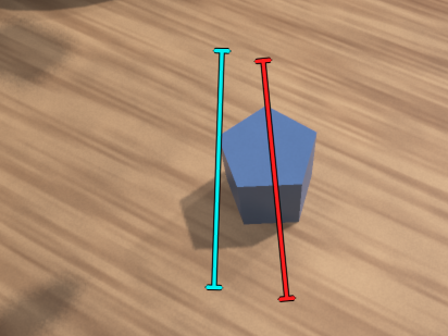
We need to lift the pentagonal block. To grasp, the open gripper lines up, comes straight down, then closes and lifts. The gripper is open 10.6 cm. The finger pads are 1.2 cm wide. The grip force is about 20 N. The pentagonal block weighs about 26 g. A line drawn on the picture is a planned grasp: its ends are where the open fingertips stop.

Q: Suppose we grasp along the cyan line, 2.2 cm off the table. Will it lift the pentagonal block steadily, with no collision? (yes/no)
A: no
